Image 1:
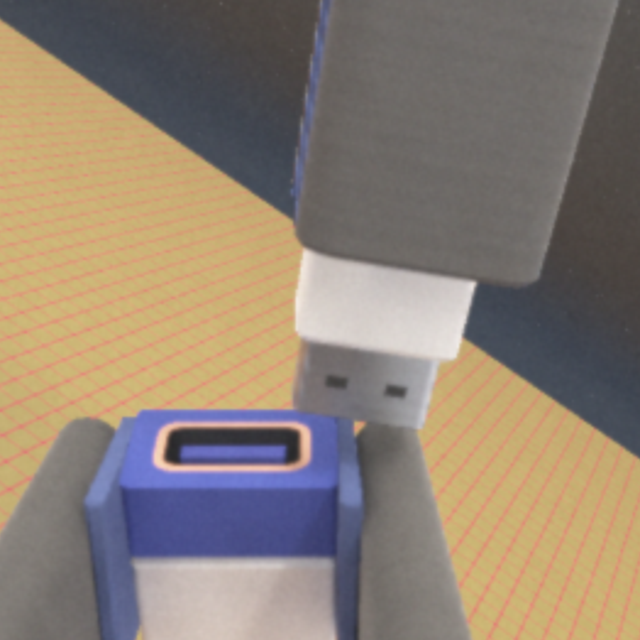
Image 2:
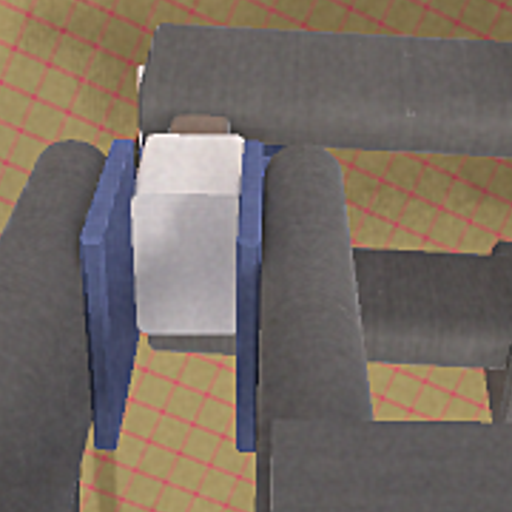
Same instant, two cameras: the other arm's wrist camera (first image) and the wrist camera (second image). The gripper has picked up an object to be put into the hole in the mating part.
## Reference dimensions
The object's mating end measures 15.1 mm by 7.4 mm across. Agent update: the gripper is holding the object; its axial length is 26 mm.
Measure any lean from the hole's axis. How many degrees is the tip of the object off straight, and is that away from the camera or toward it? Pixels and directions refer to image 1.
8°, toward the camera
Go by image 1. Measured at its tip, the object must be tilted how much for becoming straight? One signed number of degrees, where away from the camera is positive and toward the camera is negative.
+8°
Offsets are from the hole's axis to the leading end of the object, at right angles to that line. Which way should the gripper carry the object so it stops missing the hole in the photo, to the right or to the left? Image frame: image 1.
It should carry it to the left.
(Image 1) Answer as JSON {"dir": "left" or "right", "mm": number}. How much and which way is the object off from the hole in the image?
{"dir": "right", "mm": 14.3}
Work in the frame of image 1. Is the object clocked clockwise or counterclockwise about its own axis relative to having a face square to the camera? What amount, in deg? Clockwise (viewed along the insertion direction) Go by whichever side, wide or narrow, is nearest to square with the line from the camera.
8° counterclockwise
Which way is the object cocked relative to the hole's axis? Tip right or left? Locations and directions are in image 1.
left
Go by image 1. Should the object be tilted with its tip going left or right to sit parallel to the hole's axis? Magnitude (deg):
10° right
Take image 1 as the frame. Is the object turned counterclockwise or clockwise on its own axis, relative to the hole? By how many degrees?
1° counterclockwise
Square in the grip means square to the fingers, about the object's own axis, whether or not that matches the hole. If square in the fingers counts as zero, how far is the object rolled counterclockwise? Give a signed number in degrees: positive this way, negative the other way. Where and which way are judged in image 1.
0
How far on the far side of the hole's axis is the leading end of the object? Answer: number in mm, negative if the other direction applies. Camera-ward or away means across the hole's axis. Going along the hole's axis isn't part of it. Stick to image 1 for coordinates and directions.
0.9
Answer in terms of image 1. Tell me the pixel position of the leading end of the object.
(356, 409)
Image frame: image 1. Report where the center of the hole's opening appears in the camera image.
(233, 445)
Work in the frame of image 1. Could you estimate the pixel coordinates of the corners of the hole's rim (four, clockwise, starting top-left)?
(168, 427), (301, 427), (301, 465), (160, 465)
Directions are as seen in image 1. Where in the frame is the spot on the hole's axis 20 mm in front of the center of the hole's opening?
(224, 284)
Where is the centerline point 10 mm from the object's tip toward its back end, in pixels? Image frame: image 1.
(373, 325)
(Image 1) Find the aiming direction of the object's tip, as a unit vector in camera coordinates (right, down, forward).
[-0.17, 0.86, 0.49]
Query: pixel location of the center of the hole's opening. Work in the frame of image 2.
(207, 241)
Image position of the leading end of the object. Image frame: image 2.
(201, 171)
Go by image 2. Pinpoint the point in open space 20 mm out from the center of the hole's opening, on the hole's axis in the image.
(221, 335)
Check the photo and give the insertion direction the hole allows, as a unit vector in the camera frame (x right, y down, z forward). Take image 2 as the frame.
[-0.14, -0.62, 0.77]
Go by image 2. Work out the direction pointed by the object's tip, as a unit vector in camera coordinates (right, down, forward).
[-0.01, -0.48, 0.88]
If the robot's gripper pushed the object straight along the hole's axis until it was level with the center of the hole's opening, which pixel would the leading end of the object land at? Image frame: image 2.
(198, 153)
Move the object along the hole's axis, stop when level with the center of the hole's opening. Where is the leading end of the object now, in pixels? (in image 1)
(355, 440)
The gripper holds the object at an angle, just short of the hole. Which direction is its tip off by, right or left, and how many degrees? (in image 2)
Right, 7 degrees
